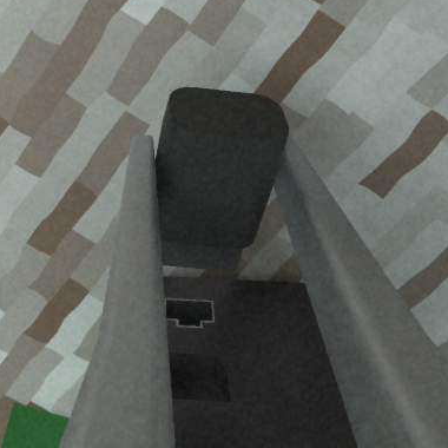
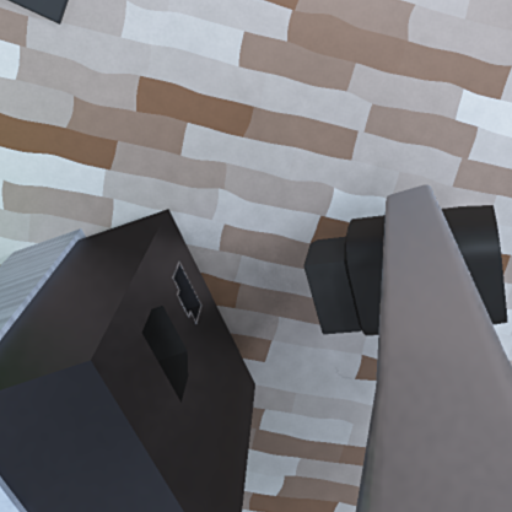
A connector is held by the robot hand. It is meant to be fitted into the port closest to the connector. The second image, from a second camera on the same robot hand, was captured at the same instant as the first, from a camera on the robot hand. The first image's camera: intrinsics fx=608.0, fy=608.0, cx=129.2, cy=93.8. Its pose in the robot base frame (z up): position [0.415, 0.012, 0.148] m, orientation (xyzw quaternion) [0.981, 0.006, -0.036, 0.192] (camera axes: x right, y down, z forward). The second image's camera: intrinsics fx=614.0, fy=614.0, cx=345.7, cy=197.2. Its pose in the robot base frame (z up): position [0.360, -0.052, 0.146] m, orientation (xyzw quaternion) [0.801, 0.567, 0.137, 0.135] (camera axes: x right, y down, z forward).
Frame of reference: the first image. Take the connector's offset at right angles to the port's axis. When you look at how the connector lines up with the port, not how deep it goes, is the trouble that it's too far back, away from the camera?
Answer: Yes
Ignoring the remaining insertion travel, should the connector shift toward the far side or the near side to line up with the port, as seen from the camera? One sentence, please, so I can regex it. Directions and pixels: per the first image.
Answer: It should shift toward the near side.
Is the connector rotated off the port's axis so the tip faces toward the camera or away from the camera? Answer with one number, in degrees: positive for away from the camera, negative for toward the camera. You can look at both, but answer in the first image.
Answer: 11
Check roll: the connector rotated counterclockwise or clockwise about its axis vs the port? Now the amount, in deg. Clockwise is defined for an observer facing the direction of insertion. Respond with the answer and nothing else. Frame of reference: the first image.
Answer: 4° counterclockwise
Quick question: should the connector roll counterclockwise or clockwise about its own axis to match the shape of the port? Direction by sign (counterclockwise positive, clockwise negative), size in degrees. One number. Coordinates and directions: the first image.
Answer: -4
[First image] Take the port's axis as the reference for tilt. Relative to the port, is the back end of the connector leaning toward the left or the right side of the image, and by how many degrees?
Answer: Toward the right side, 8 degrees
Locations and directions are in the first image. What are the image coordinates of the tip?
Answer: (193, 245)
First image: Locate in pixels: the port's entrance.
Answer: (190, 375)
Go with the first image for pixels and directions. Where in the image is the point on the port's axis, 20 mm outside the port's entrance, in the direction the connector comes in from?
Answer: (193, 308)
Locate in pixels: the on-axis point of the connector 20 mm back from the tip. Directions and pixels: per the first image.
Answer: (210, 179)
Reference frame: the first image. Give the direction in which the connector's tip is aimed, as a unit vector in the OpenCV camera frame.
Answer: [-0.12, 0.82, 0.56]
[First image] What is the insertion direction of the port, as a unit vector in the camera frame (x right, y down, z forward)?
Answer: [0.00, 0.93, 0.38]
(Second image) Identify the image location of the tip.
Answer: (317, 281)
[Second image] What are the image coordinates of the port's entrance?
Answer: (169, 347)
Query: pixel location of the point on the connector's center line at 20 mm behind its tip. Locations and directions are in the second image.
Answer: (413, 272)
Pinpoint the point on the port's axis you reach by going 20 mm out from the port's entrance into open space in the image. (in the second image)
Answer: (261, 317)
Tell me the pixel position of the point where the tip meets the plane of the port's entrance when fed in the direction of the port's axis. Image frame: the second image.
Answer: (174, 329)
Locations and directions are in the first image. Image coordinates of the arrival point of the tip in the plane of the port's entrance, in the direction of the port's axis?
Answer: (188, 355)
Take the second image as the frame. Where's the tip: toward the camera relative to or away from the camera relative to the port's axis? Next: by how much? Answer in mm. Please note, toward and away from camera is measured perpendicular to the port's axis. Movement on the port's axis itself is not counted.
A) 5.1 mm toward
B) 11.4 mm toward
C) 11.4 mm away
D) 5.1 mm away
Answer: D
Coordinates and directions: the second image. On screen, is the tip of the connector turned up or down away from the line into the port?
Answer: up
